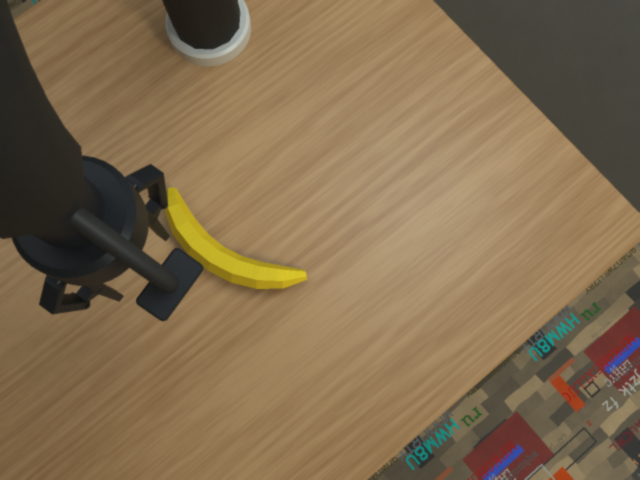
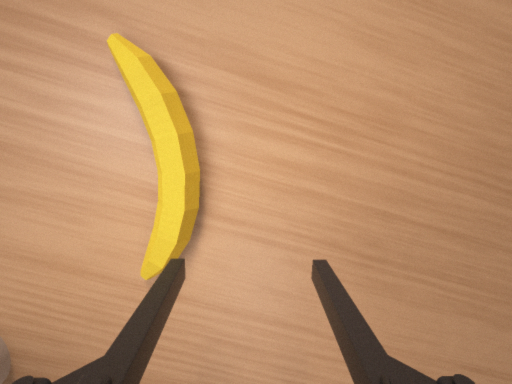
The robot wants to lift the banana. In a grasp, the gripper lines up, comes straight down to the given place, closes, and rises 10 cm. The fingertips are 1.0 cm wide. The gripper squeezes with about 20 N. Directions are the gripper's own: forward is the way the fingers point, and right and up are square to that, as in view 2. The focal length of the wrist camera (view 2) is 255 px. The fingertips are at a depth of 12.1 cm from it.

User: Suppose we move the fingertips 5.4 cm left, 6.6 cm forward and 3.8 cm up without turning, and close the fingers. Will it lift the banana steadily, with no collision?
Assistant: Yes.

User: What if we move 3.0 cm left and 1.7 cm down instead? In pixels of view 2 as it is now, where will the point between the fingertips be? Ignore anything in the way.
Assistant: (187, 299)

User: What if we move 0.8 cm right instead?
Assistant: (265, 268)

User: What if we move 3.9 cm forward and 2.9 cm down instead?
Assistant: (248, 277)
